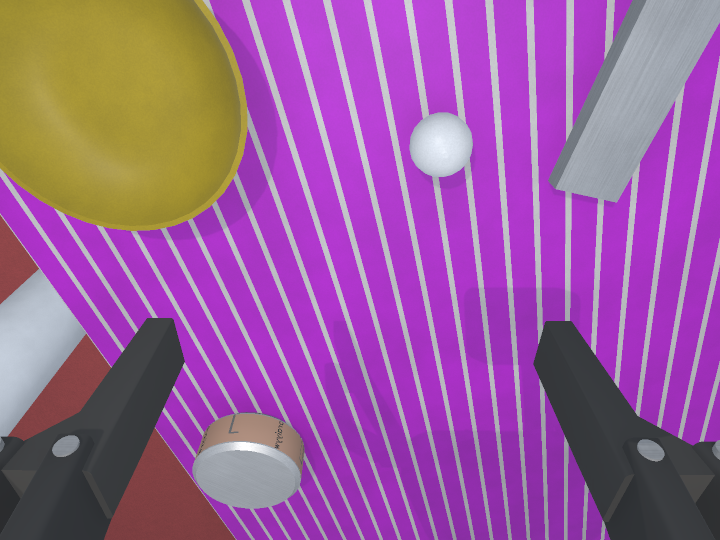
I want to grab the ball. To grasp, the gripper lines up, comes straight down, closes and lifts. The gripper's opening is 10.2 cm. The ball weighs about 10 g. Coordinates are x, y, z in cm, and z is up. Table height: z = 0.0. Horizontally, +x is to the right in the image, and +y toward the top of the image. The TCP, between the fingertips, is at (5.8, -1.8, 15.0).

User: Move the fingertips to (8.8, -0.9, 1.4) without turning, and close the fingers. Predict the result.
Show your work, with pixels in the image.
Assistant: Open fingertips: (320, 153) and (515, 155)
Their height above the table: 1.4 cm
Way in: clear.
The fingers overlap it by 1.8 cm from their tips.
Width at the pads: 3.1 cm
Once gripped, the pads press on it head-on.
Weight: about 10 g
Center of mass: (440, 145), 0.6 cm horizontally from the middle of where it's gripped
The pads can hold that.
Answer: It's held firmly, and lifts cleanly.

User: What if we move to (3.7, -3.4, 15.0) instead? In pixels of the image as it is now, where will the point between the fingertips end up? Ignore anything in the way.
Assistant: (287, 382)

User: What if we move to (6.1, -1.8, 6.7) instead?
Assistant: (366, 213)

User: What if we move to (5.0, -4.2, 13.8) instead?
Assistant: (332, 372)

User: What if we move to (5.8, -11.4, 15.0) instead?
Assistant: (359, 525)
